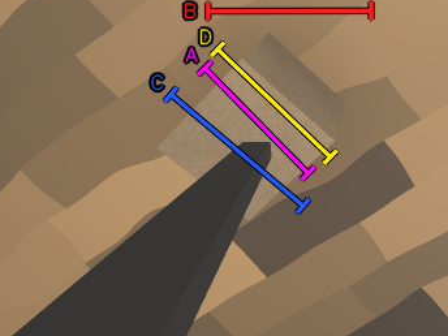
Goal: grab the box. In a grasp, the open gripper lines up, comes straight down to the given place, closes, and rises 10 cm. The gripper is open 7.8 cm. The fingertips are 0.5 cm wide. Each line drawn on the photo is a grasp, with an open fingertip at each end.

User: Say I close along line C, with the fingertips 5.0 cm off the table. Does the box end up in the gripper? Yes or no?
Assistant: No
